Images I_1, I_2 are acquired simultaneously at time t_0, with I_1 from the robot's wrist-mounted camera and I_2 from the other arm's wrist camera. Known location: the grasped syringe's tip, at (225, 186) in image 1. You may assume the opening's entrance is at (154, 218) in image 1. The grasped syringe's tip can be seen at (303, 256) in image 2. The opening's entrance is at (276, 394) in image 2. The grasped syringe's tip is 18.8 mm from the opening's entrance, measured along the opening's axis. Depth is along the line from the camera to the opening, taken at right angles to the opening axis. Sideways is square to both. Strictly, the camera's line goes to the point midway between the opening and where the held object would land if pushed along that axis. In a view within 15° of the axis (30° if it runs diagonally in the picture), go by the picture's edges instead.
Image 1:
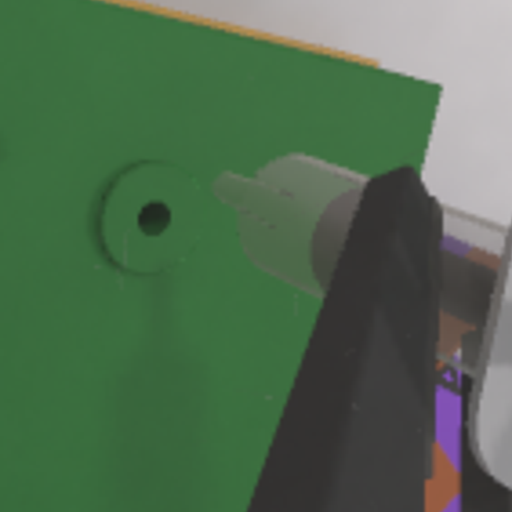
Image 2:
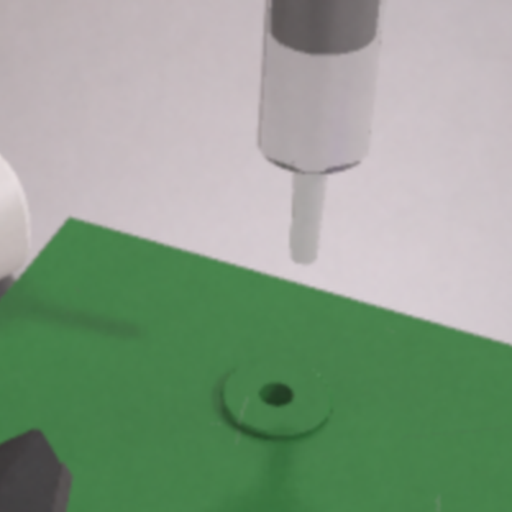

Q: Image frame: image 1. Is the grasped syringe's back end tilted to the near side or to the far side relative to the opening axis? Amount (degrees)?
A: 1° to the near side
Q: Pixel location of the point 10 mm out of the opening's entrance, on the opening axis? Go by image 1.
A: (185, 235)
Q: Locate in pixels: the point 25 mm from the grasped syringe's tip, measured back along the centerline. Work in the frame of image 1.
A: (319, 227)
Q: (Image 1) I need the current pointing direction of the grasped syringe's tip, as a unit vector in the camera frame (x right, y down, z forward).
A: [-0.49, -0.03, 0.87]
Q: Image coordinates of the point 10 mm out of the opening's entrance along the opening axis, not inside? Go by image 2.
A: (281, 341)
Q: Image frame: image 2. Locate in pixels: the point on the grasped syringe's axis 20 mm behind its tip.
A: (314, 131)
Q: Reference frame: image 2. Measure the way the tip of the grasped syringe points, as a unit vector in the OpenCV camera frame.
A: [0.02, 0.74, 0.67]
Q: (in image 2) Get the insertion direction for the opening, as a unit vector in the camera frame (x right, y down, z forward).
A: [0.01, 0.73, 0.69]
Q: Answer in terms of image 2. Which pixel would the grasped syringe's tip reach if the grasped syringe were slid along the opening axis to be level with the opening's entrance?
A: (293, 357)
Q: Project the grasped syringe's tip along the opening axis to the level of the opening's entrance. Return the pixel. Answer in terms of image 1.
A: (165, 158)
